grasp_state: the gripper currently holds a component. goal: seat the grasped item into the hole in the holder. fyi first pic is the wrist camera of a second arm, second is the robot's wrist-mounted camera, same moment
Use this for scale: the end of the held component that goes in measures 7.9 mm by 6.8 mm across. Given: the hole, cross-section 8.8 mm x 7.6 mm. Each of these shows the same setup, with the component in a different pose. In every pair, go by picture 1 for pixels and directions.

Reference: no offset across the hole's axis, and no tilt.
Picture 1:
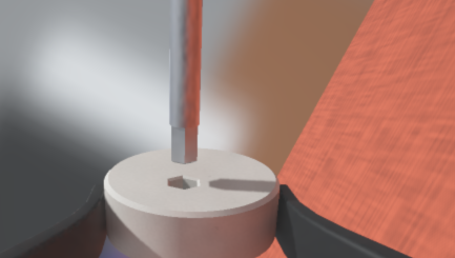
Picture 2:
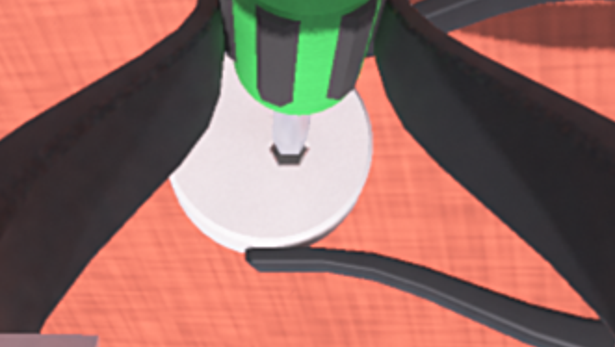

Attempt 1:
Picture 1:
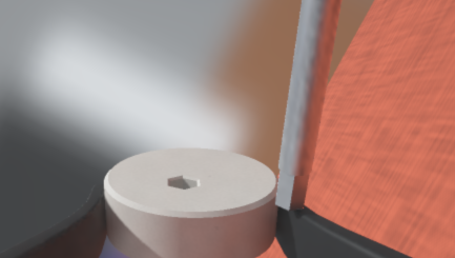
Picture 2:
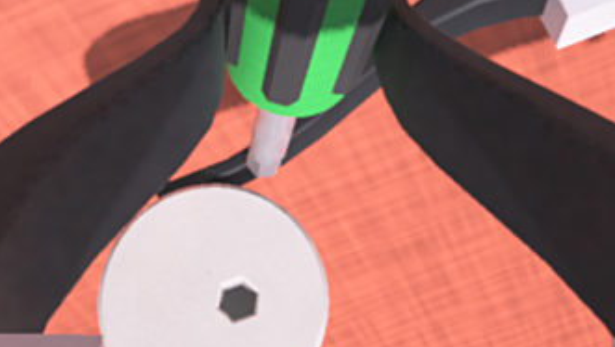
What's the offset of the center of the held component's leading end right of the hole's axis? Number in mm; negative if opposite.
28
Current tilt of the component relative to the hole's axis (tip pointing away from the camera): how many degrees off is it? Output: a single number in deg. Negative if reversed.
6
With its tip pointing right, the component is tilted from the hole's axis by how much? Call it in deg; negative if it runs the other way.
-2
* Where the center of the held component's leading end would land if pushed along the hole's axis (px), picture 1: [289, 205]
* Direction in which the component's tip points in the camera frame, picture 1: [-0.03, 0.86, 0.51]
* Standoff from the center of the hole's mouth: 0 mm

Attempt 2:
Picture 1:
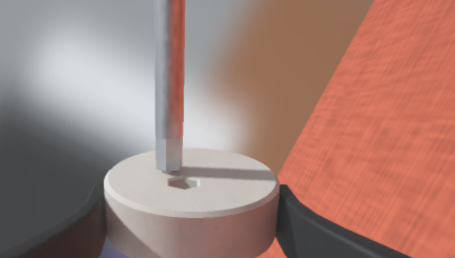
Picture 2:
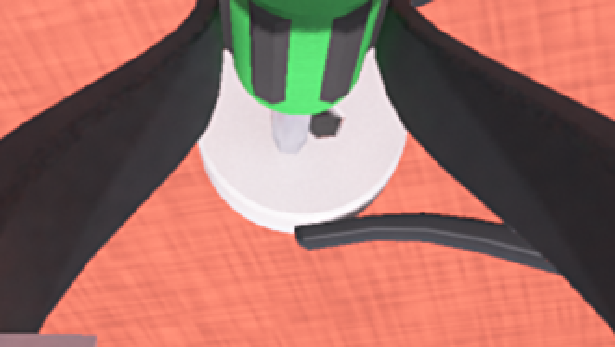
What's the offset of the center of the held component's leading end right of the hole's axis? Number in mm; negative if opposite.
-4
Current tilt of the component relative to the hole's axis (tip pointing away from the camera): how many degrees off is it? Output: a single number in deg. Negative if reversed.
0
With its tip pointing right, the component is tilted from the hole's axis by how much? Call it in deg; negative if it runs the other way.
0
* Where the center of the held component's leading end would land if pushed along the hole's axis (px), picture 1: [169, 170]
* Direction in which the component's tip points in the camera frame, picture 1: [0.00, 0.91, 0.41]
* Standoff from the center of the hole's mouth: 1 mm

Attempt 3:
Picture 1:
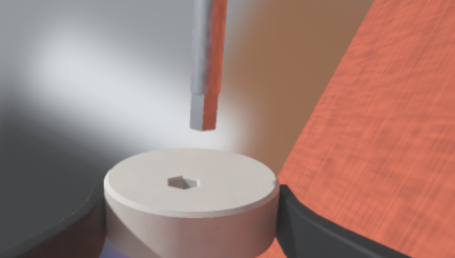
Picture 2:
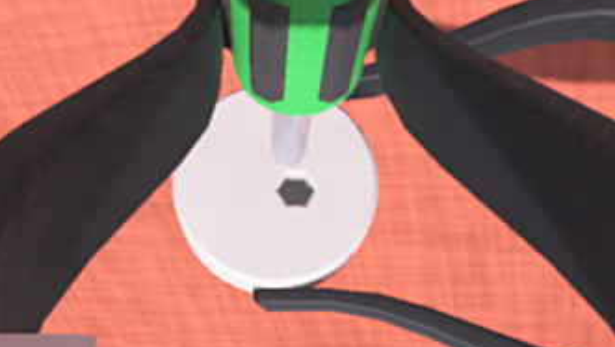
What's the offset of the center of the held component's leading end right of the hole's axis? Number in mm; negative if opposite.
5
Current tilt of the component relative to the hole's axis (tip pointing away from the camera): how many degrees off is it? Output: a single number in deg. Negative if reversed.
0
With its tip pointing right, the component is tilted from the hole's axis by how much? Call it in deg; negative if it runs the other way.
-2
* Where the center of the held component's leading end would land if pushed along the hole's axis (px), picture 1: [201, 179]
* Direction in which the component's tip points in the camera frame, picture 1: [-0.04, 0.91, 0.42]
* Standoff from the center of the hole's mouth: 15 mm

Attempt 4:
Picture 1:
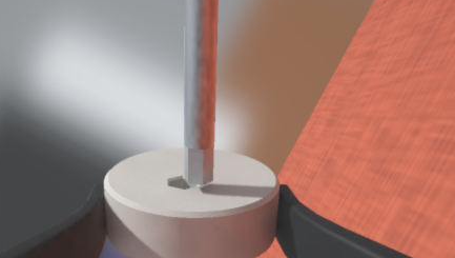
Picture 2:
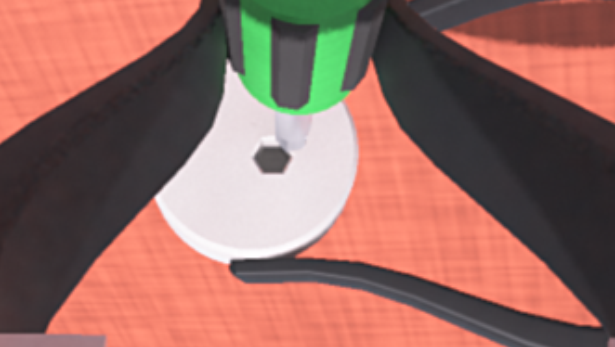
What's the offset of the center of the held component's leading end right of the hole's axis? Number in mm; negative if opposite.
4
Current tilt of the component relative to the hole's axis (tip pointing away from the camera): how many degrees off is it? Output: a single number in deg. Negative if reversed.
0
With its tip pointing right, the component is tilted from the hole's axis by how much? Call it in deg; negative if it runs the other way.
1
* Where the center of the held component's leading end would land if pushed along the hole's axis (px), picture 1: [198, 188]
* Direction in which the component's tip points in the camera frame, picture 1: [0.01, 0.91, 0.41]
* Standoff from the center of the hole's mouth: 2 mm

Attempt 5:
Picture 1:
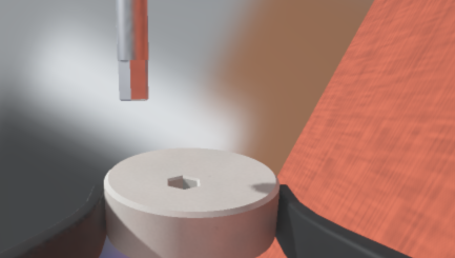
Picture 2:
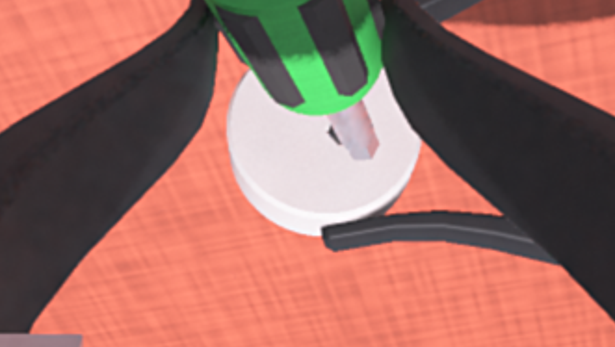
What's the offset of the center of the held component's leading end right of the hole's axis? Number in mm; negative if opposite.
-13
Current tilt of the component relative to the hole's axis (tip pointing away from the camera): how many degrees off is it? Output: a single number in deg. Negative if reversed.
-13
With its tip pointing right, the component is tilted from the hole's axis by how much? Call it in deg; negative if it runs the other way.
1
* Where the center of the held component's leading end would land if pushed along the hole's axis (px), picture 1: [136, 182]
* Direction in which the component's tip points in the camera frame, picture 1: [0.01, 0.98, 0.20]
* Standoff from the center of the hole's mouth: 23 mm
